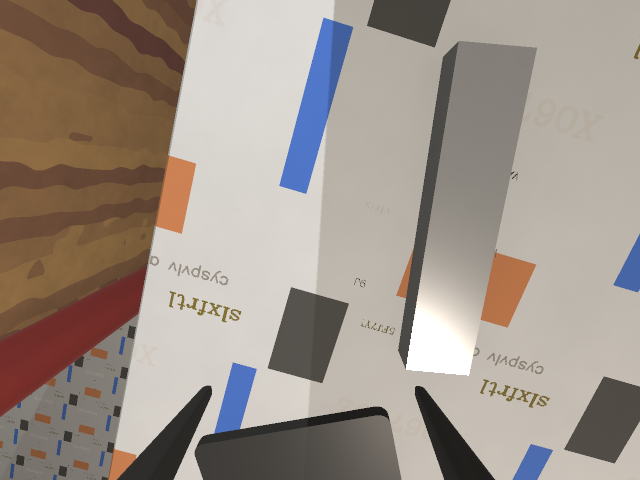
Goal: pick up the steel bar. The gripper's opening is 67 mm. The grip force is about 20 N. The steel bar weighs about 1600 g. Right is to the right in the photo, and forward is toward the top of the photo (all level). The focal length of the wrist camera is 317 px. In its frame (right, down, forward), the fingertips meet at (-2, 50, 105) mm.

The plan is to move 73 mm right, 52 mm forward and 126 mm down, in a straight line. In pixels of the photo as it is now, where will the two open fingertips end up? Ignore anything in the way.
(378, 200) and (478, 199)

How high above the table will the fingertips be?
-1 mm

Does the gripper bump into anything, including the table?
Yes.

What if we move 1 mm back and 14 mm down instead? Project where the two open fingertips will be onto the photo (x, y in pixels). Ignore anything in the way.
(224, 369) and (404, 369)

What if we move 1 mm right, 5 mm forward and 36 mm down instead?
(242, 325) and (396, 324)
